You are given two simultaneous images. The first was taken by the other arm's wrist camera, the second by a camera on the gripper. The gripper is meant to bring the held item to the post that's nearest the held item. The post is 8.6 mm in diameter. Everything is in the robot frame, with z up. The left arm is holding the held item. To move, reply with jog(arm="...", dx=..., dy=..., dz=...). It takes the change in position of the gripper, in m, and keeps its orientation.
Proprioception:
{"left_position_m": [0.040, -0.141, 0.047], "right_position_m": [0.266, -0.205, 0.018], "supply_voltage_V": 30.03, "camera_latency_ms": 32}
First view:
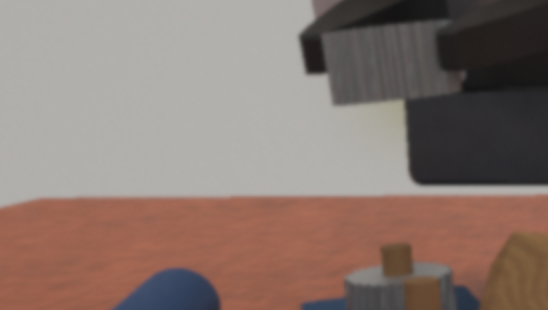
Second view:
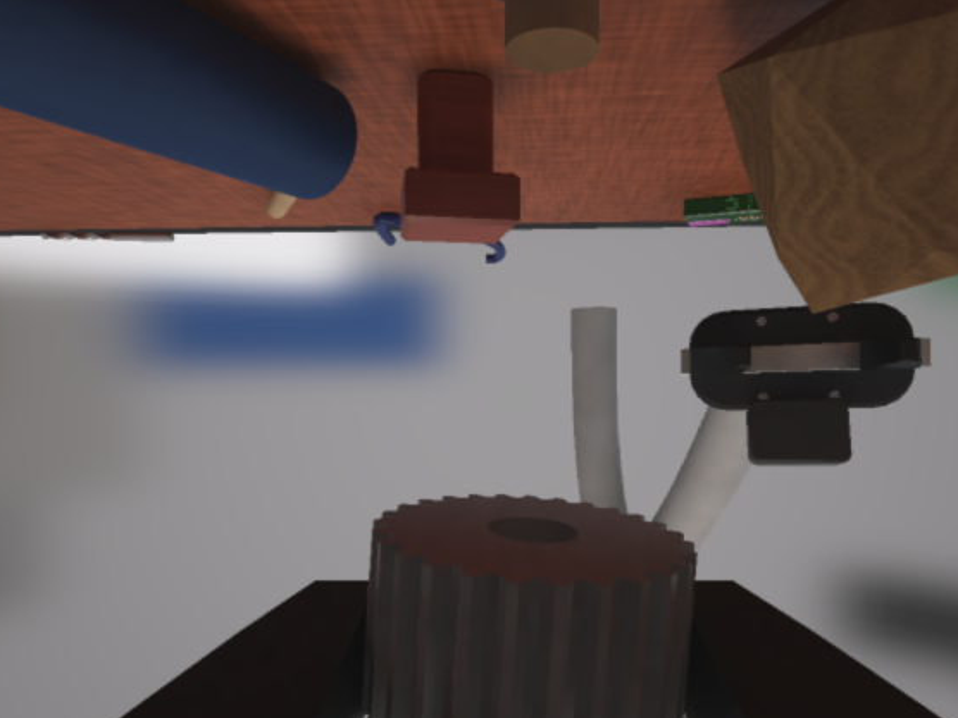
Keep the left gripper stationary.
jog(arm="left", dx=0.000, dy=0.000, dz=0.000)
